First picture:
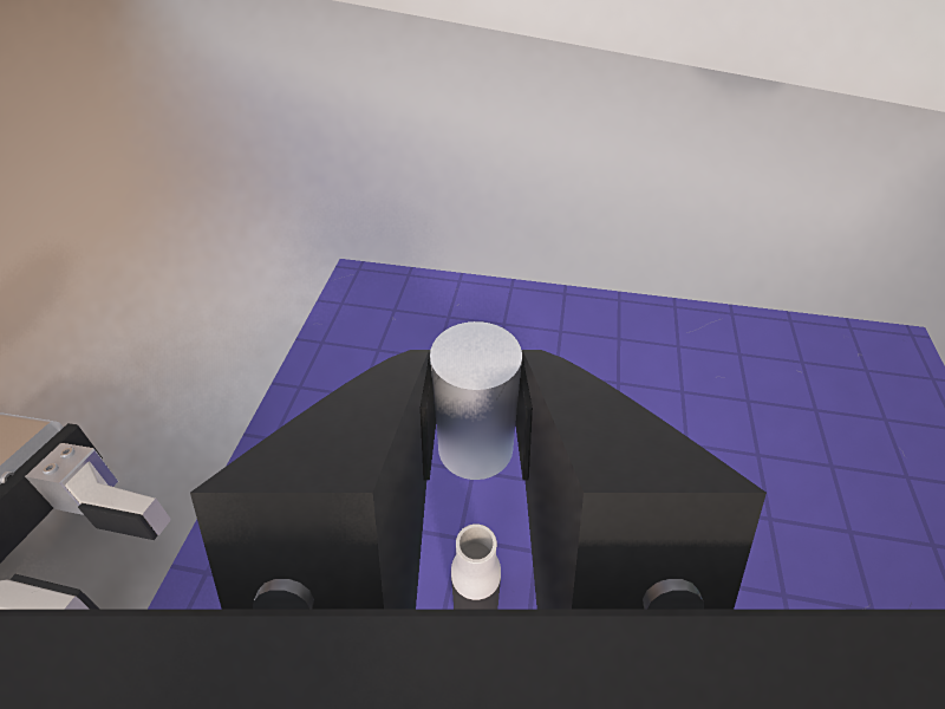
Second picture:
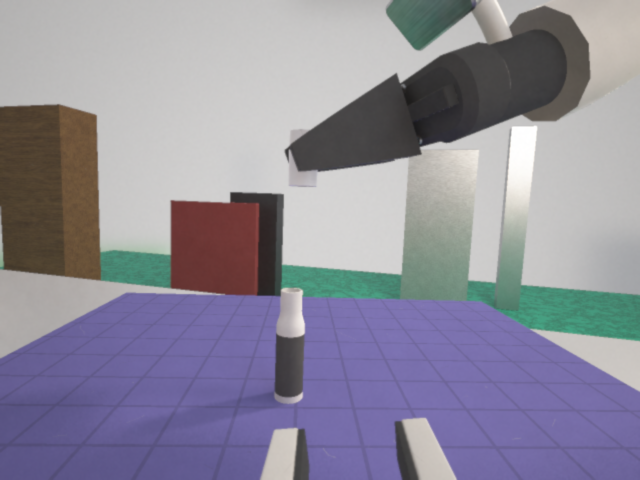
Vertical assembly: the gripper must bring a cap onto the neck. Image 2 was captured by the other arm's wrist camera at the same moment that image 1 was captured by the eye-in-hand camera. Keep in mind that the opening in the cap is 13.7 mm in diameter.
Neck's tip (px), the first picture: (476, 543)
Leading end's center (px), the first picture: (475, 447)
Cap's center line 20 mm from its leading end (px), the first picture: (475, 391)
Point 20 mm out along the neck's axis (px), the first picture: (476, 514)
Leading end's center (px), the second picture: (302, 186)
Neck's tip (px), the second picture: (291, 290)
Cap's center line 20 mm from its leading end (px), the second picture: (303, 151)
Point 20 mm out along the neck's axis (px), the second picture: (292, 257)
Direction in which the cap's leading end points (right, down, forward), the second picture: [-0.04, 0.99, 0.11]
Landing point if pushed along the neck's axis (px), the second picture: (299, 290)
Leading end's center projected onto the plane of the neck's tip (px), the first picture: (475, 557)

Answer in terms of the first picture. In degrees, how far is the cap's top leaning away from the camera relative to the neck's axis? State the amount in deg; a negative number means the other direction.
0

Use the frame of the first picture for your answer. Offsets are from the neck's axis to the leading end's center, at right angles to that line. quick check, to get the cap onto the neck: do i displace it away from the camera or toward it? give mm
away from the camera, 4.6 mm

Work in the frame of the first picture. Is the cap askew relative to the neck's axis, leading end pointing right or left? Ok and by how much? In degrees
0°

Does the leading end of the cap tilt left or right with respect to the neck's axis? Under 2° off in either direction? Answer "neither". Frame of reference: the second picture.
neither
